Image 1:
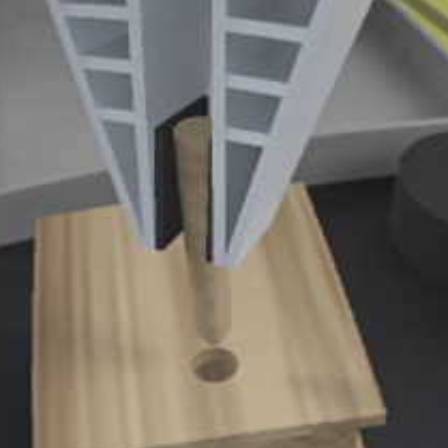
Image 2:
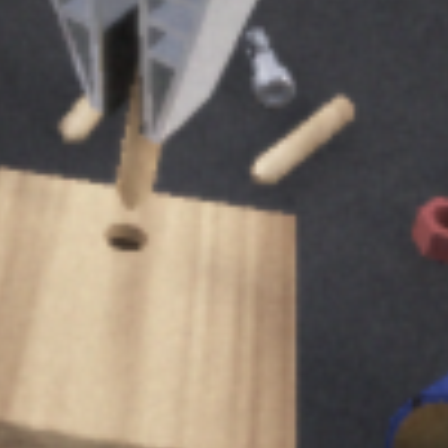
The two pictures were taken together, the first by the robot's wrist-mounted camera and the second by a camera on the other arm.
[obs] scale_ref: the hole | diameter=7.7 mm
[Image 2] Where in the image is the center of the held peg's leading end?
[130, 206]

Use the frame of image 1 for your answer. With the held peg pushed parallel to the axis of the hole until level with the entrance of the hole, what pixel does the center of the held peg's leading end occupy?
[216, 367]

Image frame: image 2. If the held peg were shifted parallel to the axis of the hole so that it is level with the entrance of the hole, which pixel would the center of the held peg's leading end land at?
[125, 235]

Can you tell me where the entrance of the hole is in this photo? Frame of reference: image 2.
[125, 237]

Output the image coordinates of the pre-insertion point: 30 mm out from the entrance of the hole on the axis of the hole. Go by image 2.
[151, 92]

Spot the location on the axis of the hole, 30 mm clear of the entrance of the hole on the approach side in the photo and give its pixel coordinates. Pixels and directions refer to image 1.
[204, 219]

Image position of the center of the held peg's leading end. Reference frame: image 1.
[214, 340]

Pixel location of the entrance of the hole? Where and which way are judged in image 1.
[215, 364]

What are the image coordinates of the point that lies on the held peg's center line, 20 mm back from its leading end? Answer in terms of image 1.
[206, 242]

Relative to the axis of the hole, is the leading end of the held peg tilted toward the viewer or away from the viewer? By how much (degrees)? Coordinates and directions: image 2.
0°

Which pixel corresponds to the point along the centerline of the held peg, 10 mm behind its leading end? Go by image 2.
[139, 159]
